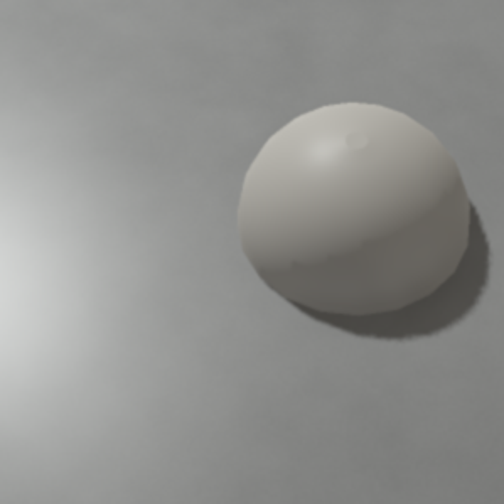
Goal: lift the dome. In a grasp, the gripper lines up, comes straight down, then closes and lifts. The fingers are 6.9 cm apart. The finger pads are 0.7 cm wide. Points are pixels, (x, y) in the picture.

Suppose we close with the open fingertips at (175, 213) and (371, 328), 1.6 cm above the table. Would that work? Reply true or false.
false
